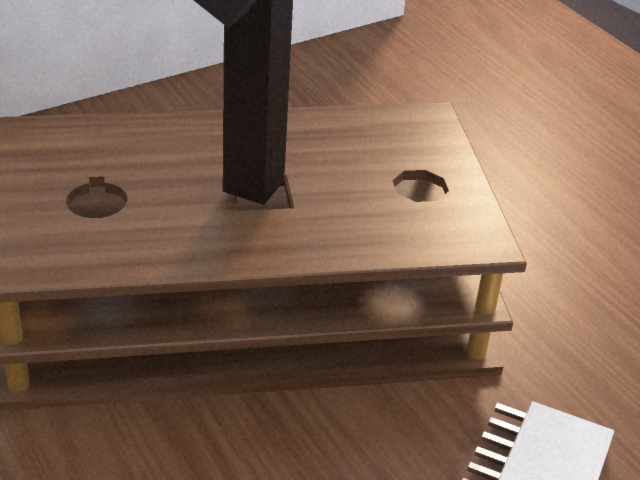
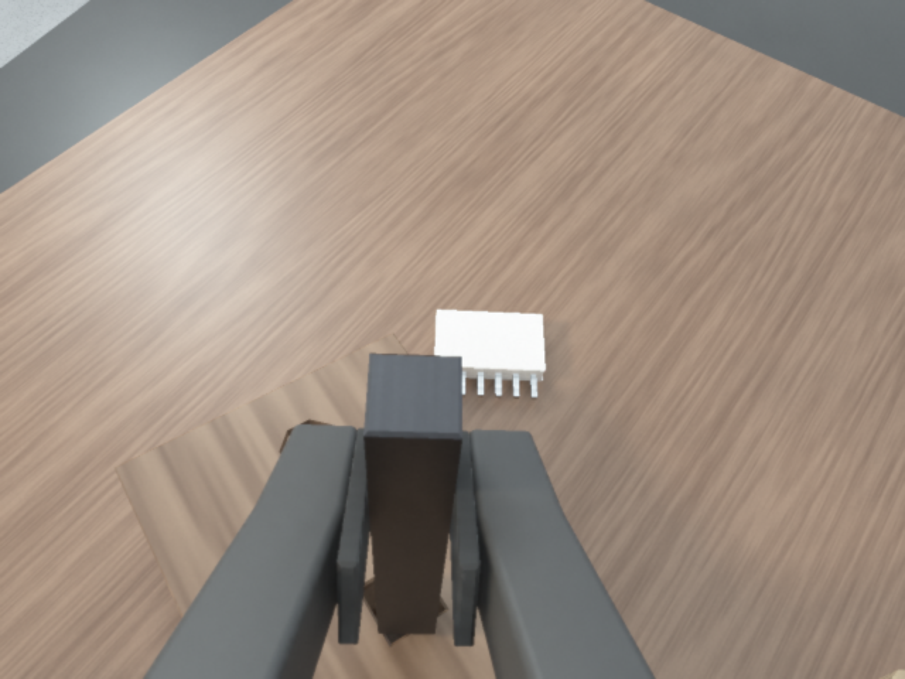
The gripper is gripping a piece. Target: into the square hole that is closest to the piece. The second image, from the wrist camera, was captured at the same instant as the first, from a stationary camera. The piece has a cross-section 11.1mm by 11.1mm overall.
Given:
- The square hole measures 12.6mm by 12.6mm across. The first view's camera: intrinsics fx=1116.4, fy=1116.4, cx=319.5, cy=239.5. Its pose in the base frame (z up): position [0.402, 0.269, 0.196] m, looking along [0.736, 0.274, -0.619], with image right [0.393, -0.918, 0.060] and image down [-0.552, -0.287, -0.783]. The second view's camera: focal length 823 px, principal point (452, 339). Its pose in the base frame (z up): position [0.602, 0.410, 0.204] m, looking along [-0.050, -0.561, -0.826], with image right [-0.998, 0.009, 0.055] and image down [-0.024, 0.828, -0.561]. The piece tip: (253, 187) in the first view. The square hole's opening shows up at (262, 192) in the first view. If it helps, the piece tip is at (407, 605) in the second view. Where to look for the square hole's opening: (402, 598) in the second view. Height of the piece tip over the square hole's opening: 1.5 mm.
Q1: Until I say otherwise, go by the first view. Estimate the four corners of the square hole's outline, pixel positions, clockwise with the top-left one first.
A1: (233, 178), (284, 176), (291, 206), (239, 209)
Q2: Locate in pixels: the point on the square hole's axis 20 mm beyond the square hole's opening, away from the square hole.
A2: (264, 122)
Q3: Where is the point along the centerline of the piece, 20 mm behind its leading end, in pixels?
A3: (255, 117)
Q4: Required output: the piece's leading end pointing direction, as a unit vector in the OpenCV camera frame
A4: [-0.06, 0.78, 0.62]
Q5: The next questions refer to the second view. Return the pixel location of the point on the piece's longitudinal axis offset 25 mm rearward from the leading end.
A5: (408, 563)
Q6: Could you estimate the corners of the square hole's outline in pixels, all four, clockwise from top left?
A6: (359, 588), (412, 556), (445, 608), (391, 643)
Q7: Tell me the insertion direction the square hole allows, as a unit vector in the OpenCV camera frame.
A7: [-0.06, 0.56, 0.83]
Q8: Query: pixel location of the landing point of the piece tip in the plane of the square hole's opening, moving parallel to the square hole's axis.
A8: (407, 608)
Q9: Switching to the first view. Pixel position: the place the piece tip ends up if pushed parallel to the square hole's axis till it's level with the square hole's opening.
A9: (253, 192)
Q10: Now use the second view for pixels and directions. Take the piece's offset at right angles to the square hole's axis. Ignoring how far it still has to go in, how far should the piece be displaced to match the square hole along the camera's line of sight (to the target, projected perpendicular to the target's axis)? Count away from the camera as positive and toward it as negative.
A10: +1.9 mm
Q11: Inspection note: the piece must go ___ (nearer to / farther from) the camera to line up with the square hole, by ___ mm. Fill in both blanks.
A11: Farther from, 1.9 mm
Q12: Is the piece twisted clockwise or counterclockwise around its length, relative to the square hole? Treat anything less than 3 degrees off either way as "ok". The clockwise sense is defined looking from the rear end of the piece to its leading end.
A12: clockwise
